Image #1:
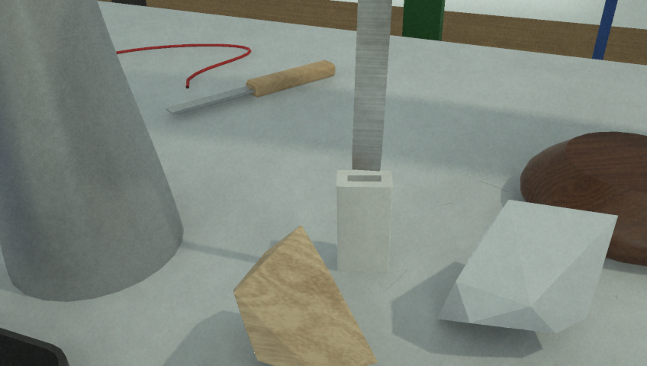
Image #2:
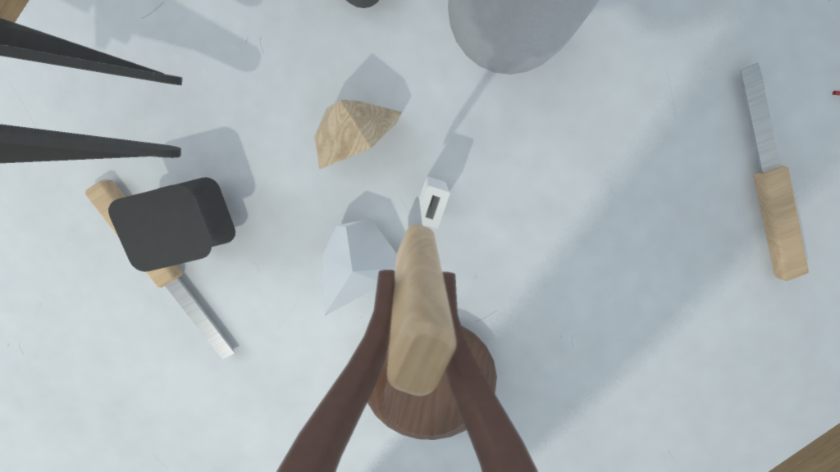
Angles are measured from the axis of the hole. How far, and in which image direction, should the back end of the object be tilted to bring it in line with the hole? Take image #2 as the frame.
2° to the left
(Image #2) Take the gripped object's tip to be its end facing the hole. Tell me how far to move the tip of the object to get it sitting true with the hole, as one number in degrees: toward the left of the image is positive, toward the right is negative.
-2°
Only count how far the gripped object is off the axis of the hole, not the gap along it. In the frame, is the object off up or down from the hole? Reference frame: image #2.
up
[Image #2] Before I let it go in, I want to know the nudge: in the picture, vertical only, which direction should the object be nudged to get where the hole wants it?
Down
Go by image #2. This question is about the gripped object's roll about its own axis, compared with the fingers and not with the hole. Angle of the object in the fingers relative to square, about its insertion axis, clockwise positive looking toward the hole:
+20°
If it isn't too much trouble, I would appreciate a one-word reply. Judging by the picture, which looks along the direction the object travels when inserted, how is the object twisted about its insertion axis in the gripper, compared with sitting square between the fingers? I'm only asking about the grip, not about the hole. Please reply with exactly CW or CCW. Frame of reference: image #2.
CW
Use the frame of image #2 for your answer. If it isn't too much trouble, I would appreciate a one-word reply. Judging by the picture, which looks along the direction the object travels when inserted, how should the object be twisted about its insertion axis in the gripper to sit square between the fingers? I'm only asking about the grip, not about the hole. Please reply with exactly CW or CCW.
CCW
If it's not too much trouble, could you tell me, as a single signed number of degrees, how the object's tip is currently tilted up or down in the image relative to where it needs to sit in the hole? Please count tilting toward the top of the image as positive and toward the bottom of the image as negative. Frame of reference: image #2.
+2°
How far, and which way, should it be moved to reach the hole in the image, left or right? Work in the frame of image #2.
11.8 mm right
